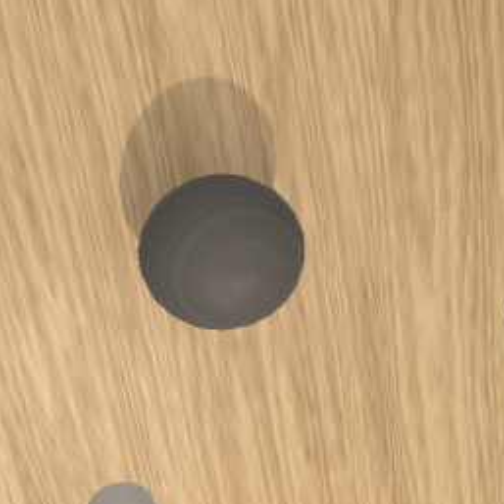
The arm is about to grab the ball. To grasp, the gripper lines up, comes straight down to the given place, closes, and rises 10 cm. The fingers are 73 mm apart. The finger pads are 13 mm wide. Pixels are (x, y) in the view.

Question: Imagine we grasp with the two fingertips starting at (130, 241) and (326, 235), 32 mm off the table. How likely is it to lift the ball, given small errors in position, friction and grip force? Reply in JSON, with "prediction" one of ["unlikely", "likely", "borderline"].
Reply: {"prediction": "likely"}
